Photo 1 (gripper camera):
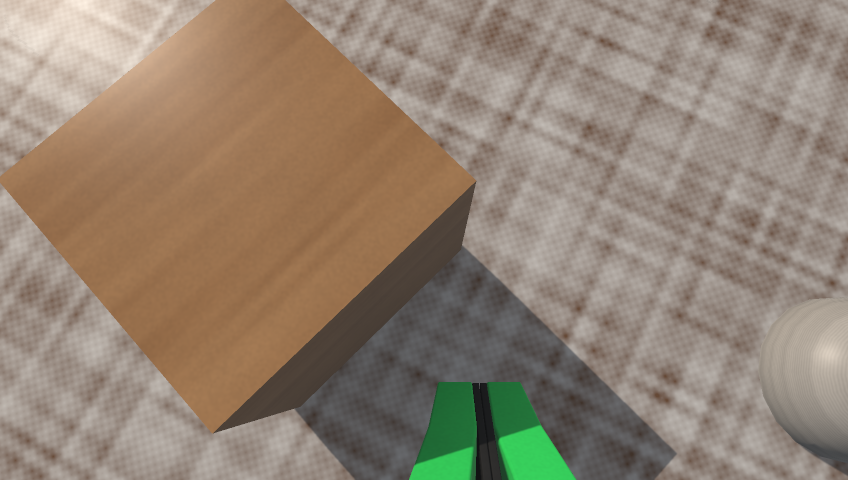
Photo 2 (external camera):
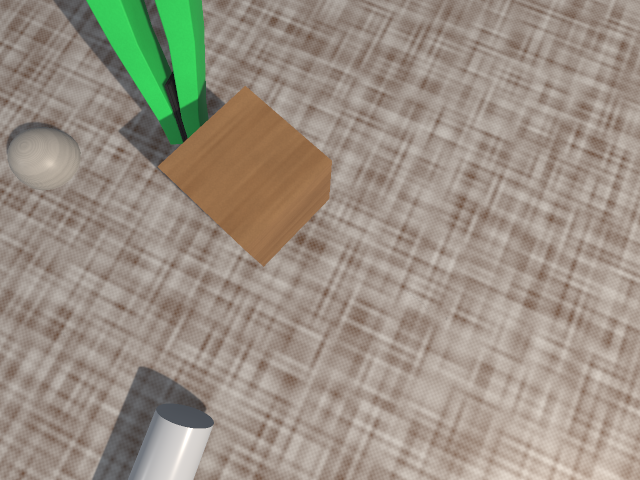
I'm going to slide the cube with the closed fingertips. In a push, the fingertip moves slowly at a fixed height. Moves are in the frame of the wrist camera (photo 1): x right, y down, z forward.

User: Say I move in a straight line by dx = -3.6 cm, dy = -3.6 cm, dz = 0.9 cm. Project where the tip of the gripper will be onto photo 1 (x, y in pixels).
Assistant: [328, 266]

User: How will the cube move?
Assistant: It slides along with almost no turn.
